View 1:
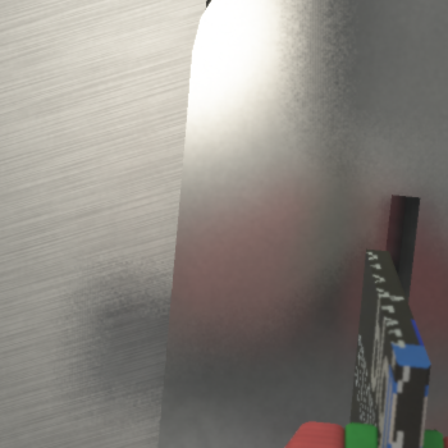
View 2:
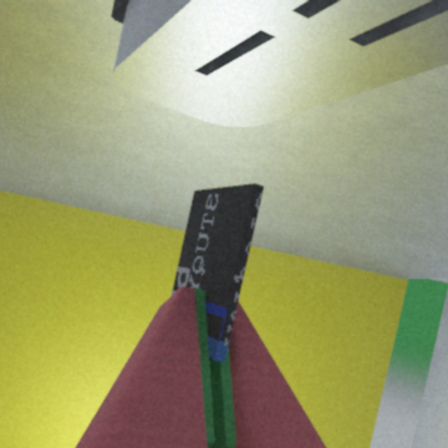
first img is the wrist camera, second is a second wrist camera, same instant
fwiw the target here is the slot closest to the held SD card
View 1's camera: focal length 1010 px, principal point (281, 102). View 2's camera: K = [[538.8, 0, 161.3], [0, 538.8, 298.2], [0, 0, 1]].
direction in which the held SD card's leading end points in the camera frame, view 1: [0.03, -0.07, 1.00]
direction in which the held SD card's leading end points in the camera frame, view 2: [0.21, -0.98, -0.05]
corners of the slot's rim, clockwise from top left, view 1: (391, 194), (420, 197), (396, 407), (368, 404)
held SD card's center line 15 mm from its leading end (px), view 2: (209, 263)
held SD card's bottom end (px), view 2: (225, 188)
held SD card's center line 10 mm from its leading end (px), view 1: (372, 417)
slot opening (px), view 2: (230, 55)
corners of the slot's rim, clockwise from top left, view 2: (193, 70), (260, 29), (276, 36), (206, 76)
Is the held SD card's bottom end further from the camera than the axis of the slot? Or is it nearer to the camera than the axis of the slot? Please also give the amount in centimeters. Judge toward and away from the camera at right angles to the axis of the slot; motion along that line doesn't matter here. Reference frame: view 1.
nearer, 0.1 cm
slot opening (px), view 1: (394, 301)
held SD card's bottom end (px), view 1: (365, 376)
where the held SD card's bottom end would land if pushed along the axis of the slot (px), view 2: (252, 64)
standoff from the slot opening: 2.4 cm
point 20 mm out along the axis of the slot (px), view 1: (413, 362)
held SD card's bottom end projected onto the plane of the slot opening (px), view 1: (352, 300)
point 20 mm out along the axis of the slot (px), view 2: (208, 158)
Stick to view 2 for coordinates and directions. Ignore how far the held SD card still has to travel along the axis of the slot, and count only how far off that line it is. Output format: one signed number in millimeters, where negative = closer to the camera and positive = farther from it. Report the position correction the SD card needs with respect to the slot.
-2
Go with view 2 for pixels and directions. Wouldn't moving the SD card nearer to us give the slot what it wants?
Yes
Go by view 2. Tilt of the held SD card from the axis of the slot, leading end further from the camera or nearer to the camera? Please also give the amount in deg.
nearer, 2°
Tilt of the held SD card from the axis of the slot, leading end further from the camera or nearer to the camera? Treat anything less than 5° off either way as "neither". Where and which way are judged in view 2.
neither
